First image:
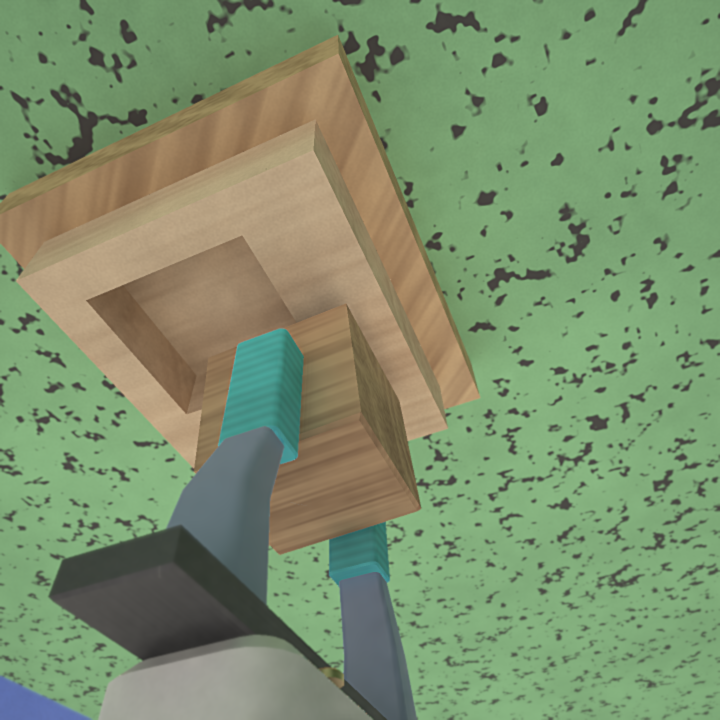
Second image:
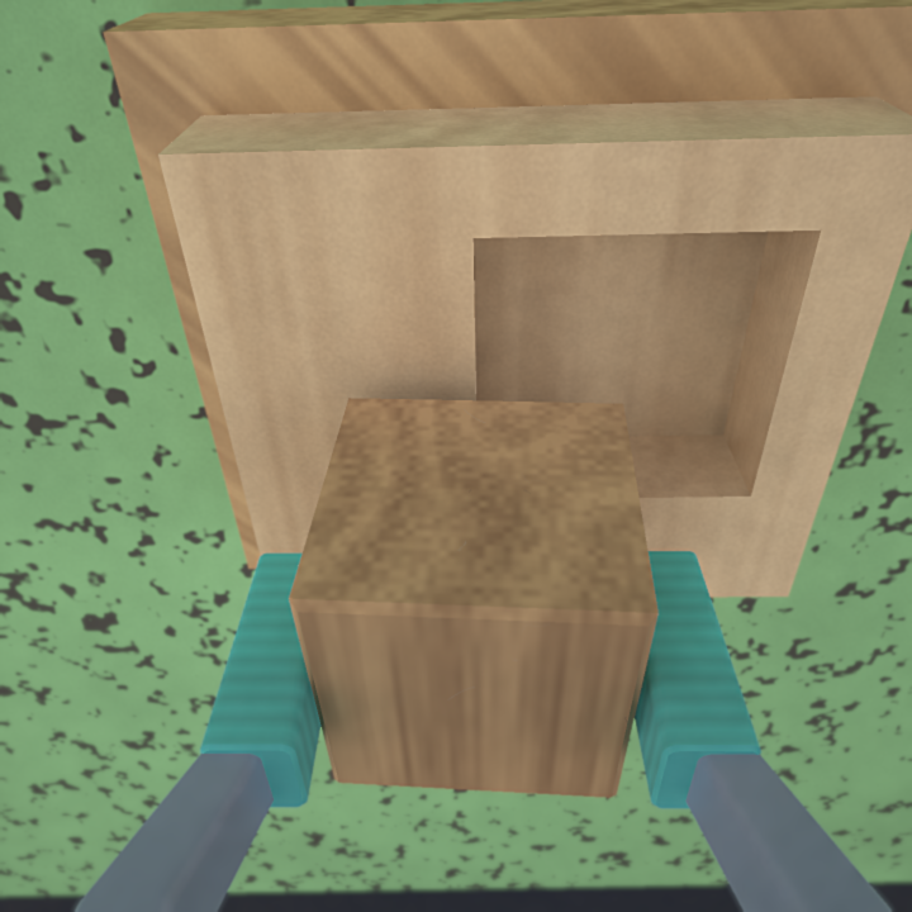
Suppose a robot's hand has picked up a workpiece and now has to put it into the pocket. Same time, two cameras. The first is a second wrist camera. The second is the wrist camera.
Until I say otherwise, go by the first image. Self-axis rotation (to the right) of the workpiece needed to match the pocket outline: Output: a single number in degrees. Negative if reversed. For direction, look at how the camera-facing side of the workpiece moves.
0

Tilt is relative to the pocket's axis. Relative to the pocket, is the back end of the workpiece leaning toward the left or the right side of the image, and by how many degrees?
Toward the right side, 4 degrees

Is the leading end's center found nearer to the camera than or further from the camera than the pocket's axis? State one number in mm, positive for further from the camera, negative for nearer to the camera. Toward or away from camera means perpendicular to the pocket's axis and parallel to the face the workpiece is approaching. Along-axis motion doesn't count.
+7

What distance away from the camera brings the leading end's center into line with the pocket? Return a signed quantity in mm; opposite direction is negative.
-7

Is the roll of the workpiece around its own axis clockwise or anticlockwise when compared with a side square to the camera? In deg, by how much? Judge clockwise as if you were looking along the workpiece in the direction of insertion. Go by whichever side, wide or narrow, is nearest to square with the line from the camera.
23° anticlockwise

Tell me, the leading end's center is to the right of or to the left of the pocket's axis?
Right

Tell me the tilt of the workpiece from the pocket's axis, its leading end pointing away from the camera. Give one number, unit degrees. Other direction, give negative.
-1
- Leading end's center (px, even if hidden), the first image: (308, 378)
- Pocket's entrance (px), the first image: (211, 335)
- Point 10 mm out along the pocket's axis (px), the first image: (205, 358)
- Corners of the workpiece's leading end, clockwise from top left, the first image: (213, 356), (343, 305), (394, 397), (279, 438)
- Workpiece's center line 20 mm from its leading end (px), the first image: (311, 431)
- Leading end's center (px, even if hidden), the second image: (484, 496)
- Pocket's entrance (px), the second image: (627, 381)
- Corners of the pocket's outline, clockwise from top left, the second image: (473, 238), (821, 230), (751, 496), (477, 499)
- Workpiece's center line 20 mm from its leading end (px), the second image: (479, 591)
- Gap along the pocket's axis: 4 mm
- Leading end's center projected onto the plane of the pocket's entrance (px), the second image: (484, 481)
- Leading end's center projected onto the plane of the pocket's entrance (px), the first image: (309, 368)
